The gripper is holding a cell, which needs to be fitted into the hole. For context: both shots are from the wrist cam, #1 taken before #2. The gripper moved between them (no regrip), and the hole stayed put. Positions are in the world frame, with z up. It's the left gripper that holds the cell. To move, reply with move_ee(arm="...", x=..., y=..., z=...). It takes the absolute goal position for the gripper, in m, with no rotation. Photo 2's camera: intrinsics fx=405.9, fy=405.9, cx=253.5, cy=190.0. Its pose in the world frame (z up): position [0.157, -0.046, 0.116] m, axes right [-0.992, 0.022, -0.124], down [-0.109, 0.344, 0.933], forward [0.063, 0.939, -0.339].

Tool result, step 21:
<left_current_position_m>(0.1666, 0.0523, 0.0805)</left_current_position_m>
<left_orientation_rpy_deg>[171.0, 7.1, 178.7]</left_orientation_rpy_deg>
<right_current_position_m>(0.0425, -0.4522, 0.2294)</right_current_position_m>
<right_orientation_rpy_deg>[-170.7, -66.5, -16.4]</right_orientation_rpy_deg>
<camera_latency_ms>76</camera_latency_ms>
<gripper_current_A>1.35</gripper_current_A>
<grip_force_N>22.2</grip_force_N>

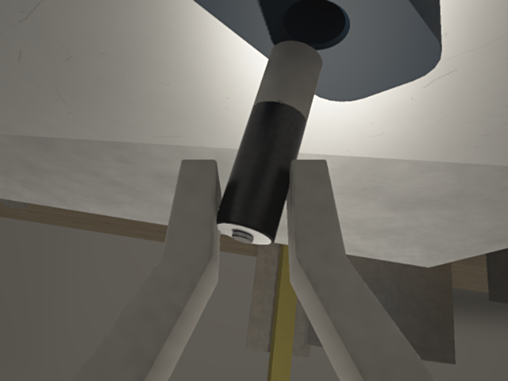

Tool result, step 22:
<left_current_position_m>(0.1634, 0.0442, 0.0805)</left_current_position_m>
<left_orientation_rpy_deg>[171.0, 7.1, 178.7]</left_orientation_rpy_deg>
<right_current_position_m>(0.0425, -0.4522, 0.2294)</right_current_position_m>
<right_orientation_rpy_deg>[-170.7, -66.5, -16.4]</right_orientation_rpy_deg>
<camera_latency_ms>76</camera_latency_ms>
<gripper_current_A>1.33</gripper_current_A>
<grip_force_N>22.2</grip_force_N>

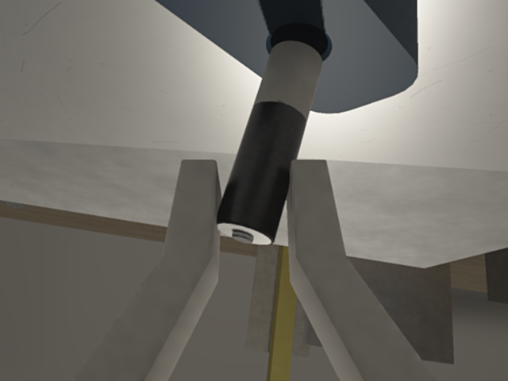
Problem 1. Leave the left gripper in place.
move_ee(arm="left", x=0.1634, y=0.0442, z=0.0805)
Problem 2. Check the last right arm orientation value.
[-170.7, -66.5, -16.4]
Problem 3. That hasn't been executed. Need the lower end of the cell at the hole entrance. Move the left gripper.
move_ee(arm="left", x=0.1632, y=0.0444, z=0.0763)
